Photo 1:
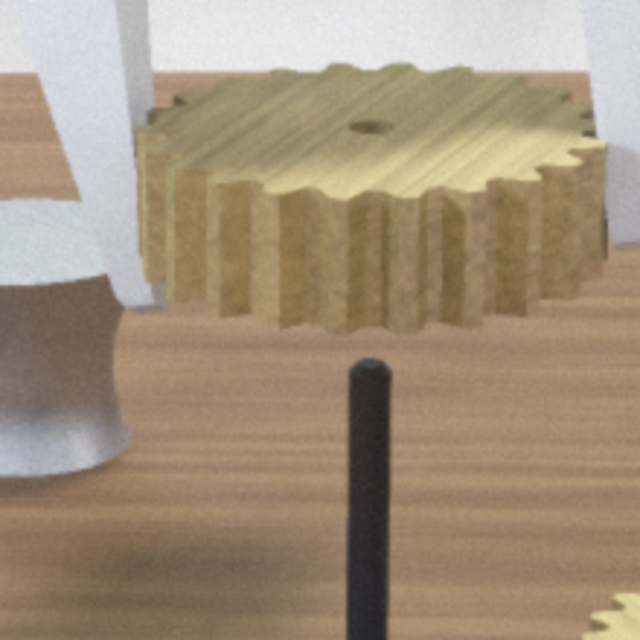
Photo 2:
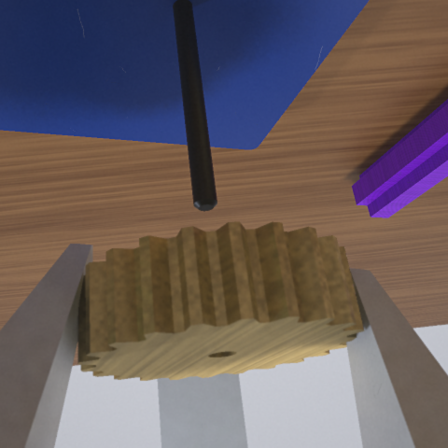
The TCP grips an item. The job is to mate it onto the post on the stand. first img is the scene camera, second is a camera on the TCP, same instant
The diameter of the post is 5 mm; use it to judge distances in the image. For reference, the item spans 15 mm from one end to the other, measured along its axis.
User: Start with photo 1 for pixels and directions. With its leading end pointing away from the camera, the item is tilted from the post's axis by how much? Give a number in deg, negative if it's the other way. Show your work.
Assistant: If it were straight, the item would be seen about 71° from end-on
It's seen about 71° from end-on
Its back end leans 71 - 71 = 0°
Final answer: 0

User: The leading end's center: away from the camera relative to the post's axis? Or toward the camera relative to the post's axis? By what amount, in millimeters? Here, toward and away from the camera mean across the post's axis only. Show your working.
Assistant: Photo 1: leading end at (370,258), post at (370,362)
Photo 2: leading end at (213,274), post at (206,207)
Let g be the gap along the axis, d the offset away from photo 1's camera, and s the offset to the right in photo 1
s ≈ 0.0 mm
In photo 1 it looks 11.9 mm out along the axis: 0.94 g + 0.34 d = 11.9
In photo 2 it looks 13.4 mm out along the axis: 0.91 g - 0.41 d + 0.01 s = 13.4
Solving: g = 13.6 mm, d = -2.5 mm
Final answer: 2.5 mm toward
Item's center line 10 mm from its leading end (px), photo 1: (371,173)
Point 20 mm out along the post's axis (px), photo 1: (371,196)
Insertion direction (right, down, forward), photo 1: [0.05, 0.92, 0.39]
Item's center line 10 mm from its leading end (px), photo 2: (219,325)
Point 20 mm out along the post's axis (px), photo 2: (217,303)
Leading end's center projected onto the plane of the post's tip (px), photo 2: (206,213)
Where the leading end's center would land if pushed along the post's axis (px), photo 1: (369,370)
